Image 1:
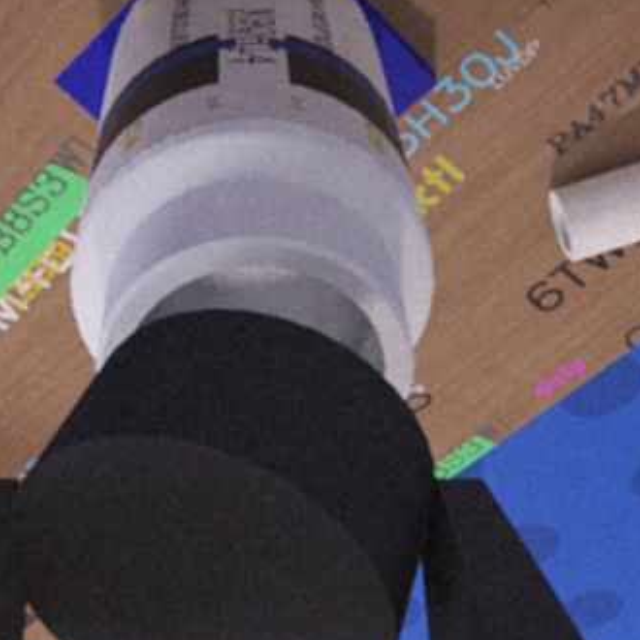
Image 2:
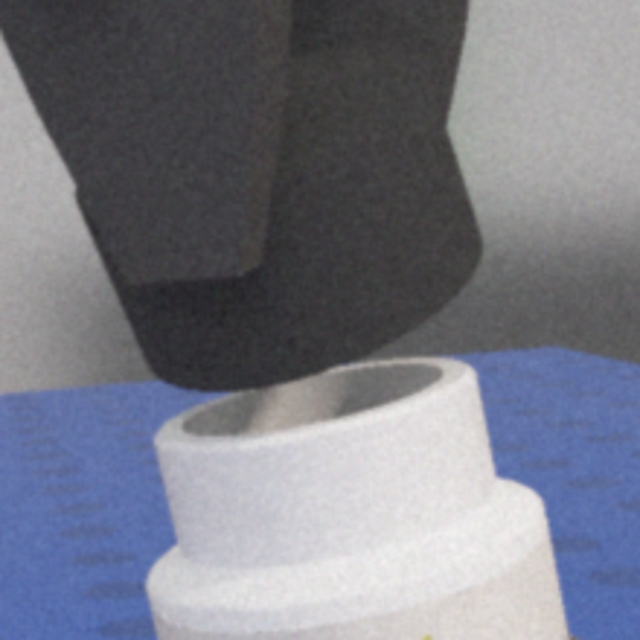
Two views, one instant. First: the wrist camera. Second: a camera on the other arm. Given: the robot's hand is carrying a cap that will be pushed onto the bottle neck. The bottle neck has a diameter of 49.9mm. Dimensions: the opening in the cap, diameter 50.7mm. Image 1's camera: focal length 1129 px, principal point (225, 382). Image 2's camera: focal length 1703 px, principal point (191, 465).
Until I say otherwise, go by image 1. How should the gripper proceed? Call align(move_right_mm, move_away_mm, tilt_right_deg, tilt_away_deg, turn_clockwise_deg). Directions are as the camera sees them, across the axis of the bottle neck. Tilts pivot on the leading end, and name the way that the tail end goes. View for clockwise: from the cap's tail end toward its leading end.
align(0.2, -3.5, 18, 1, 0)
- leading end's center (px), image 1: (256, 460)
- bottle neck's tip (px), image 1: (254, 377)
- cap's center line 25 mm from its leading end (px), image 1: (200, 580)
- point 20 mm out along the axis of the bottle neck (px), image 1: (257, 463)
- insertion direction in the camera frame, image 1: [0.00, -0.62, 0.79]
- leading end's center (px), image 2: (311, 296)
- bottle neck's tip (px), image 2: (311, 398)
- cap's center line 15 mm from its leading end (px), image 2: (277, 208)
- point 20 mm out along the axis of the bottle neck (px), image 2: (284, 270)
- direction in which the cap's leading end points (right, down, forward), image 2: [0.36, 0.82, 0.45]
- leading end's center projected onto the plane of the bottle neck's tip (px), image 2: (332, 396)
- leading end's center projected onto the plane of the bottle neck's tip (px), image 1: (254, 394)
